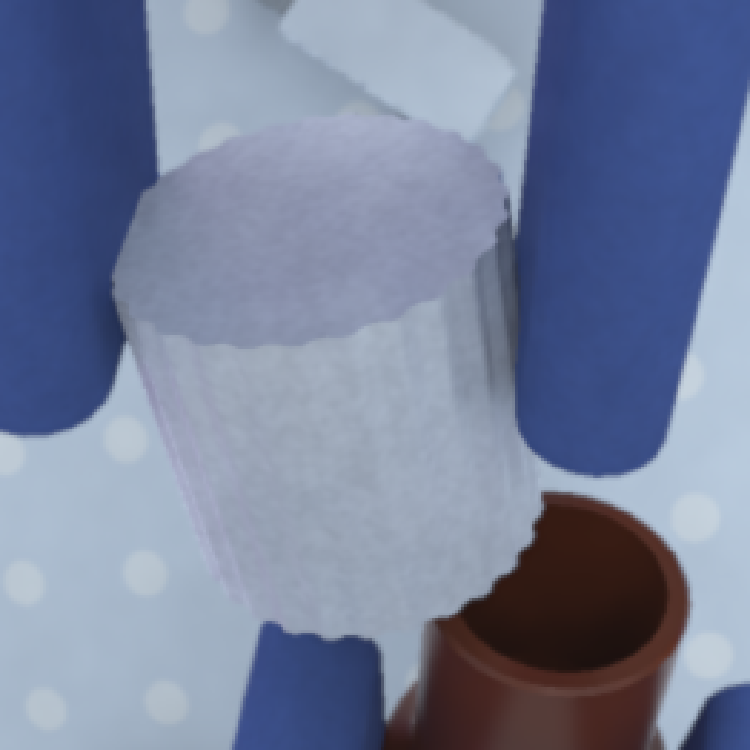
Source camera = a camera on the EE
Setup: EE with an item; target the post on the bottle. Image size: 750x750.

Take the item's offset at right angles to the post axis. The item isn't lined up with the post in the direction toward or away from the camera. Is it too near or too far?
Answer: Too far
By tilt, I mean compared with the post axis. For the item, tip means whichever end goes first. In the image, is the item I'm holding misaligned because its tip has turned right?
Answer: Yes
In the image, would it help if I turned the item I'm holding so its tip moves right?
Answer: No
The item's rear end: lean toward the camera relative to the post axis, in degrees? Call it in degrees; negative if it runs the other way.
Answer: -0.2
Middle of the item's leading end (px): [369, 503]
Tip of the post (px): [559, 584]
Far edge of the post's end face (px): [563, 488]
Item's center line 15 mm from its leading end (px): [328, 327]
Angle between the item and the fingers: 11.5°
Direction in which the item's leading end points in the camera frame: [0.12, 0.77, 0.63]
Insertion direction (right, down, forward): [-0.06, 0.76, 0.65]
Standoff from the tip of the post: 3.2 mm
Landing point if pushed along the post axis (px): [368, 535]
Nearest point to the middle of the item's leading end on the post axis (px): [565, 552]
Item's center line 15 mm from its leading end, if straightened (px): [375, 329]
